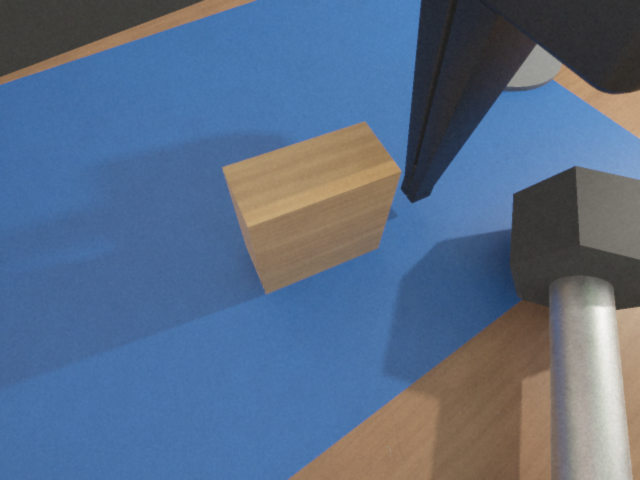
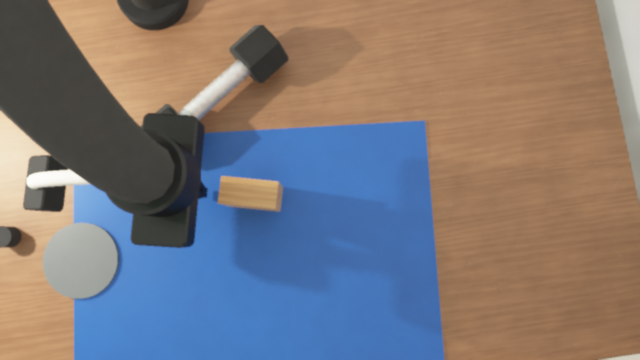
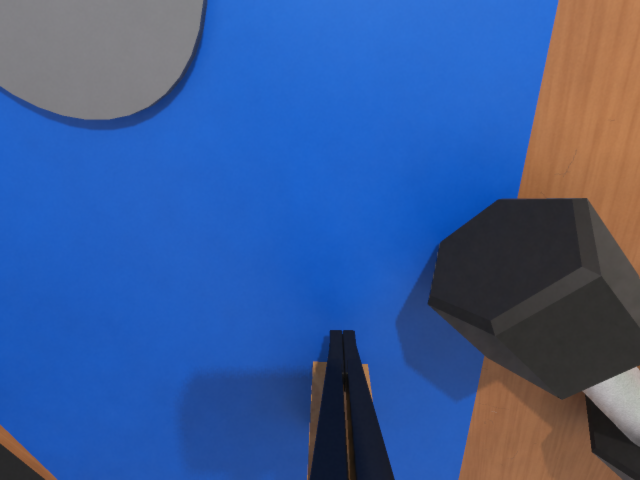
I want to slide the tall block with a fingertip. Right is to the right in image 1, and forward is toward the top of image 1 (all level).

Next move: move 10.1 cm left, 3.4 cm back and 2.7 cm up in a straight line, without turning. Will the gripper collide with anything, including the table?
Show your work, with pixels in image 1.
Path of the gripper's tip: (414, 192) to (219, 212)
Height above the table: 1.2 cm to 3.9 cm
After 2.4 cm, a finger hits the tall block at (366, 123).
Answer: Yes
